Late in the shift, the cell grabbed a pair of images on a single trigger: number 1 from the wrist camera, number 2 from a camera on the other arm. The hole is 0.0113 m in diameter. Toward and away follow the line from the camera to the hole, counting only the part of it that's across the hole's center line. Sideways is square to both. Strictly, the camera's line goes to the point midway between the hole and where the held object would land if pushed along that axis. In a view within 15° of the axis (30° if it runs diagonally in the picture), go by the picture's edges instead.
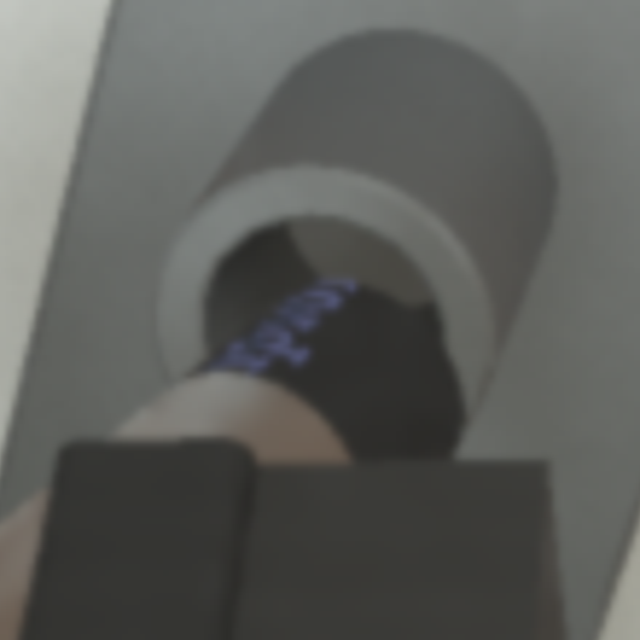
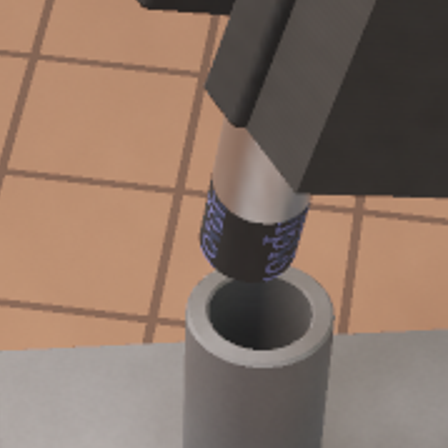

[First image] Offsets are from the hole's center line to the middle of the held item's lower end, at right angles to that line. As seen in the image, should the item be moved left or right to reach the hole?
Left
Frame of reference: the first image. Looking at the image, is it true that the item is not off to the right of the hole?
No
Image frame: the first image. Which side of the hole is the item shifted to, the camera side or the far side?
The camera side, 2 mm.
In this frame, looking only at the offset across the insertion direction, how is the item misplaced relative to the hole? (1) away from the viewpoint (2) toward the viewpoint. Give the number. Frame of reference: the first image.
2
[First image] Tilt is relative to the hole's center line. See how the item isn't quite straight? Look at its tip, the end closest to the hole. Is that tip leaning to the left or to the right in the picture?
Right
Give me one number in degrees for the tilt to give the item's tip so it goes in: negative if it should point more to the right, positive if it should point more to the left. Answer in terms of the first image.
+12°
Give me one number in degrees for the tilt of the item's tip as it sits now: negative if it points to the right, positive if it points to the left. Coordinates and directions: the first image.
-12°
